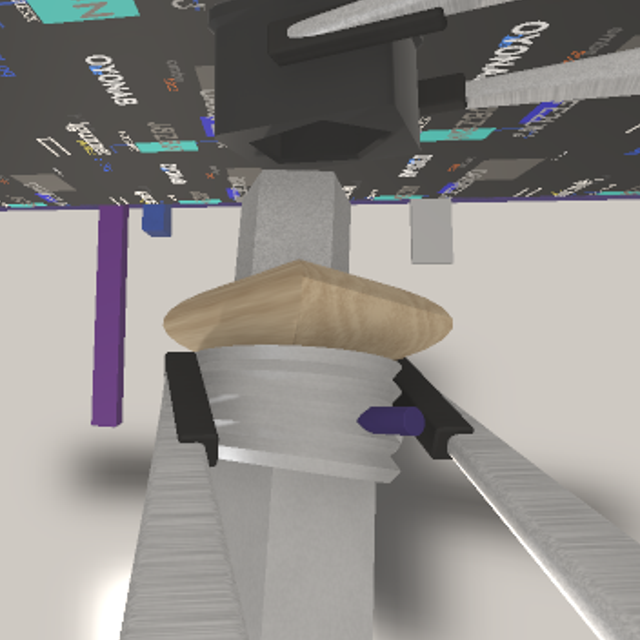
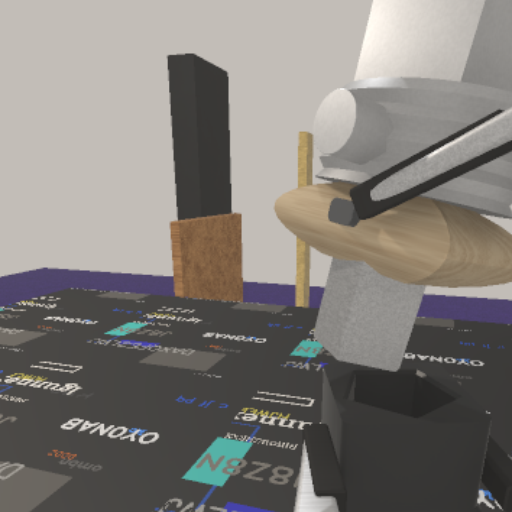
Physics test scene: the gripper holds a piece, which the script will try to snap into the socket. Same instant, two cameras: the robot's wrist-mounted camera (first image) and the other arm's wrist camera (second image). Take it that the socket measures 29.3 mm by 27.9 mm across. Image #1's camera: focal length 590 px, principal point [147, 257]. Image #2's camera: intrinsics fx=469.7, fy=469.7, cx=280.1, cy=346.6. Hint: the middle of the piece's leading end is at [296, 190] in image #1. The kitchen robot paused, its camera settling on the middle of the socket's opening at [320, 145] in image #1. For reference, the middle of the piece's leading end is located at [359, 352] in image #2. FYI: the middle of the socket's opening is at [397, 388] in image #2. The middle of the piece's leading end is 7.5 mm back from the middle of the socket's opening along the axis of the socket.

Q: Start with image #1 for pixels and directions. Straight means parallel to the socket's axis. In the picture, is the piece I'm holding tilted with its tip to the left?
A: No
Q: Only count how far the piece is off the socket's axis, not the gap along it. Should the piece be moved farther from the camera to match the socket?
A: No
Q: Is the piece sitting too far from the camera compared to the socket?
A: Yes
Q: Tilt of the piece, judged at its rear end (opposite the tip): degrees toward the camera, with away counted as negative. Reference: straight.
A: 11°
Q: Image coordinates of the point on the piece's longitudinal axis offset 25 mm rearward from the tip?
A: [289, 287]
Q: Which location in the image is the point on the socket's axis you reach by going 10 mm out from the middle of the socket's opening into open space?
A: [321, 187]
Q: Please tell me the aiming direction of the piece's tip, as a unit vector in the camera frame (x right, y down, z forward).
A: [0.13, -0.95, 0.29]
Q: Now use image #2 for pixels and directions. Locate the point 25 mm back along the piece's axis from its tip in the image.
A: [384, 265]
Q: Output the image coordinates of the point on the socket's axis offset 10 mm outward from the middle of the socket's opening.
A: [401, 354]
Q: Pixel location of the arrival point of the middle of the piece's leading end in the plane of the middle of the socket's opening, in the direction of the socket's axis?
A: [358, 376]
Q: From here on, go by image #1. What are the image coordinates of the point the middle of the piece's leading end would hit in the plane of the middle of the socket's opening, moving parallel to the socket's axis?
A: [295, 160]
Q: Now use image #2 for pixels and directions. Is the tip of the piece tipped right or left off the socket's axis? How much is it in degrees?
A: 12 deg left
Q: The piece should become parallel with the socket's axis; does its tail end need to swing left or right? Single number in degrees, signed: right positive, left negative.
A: -12
